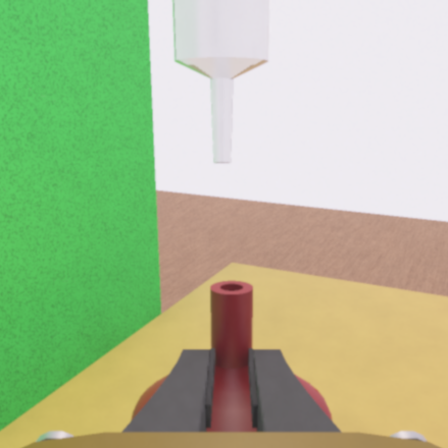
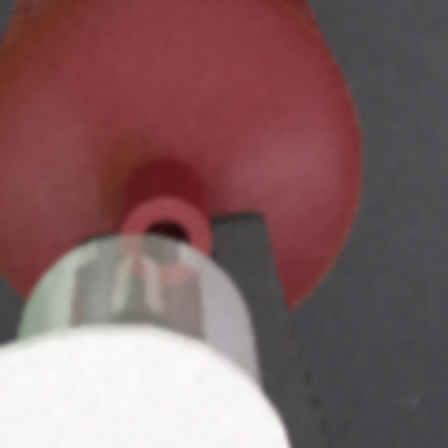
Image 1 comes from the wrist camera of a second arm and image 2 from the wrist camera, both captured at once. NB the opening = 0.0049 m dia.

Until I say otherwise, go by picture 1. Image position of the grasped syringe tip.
(222, 162)
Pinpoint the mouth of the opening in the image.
(231, 287)
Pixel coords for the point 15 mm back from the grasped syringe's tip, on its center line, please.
(221, 82)
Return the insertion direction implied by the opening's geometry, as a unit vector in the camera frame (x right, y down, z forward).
[0.00, 0.94, 0.33]
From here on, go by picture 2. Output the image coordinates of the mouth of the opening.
(165, 242)
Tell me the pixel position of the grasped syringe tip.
(137, 275)
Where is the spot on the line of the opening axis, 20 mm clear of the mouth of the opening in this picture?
(167, 304)
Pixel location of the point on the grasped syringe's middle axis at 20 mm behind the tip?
(135, 352)
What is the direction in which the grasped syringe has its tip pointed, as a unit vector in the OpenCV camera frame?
[0.00, -0.34, 0.94]
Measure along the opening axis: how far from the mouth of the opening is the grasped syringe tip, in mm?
25 mm
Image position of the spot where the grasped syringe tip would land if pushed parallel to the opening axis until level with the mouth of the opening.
(139, 200)
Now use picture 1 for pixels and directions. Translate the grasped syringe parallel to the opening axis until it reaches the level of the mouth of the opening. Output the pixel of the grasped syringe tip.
(223, 280)
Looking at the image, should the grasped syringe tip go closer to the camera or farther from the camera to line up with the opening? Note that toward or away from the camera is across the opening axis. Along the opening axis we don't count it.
closer
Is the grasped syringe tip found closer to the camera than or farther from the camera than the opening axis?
farther
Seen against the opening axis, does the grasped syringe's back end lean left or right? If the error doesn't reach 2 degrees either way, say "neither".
neither
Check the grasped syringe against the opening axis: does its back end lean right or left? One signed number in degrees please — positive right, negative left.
0
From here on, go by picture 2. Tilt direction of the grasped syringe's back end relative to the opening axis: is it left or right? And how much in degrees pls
0 degrees
